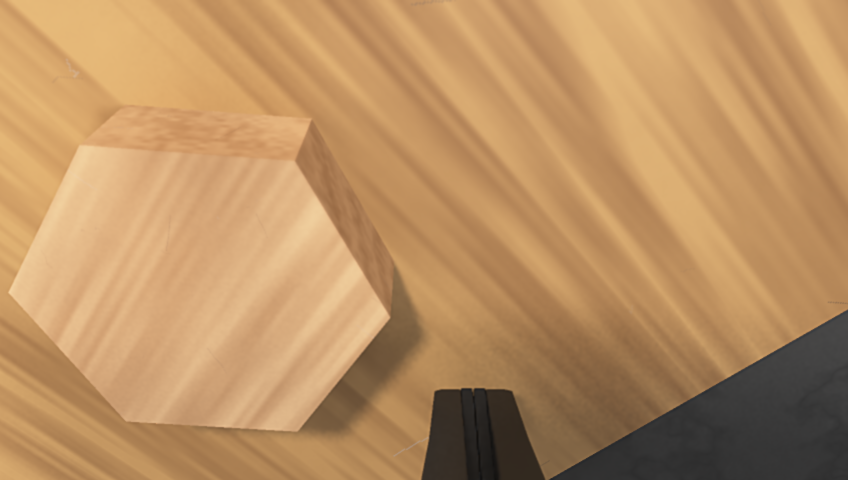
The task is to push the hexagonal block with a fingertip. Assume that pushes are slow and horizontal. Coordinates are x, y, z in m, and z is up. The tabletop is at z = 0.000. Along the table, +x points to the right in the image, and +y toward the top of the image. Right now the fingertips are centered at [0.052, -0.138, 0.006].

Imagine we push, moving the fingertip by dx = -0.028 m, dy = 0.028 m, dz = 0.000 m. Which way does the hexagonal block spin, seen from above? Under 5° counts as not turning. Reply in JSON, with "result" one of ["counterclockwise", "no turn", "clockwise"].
{"result": "counterclockwise"}
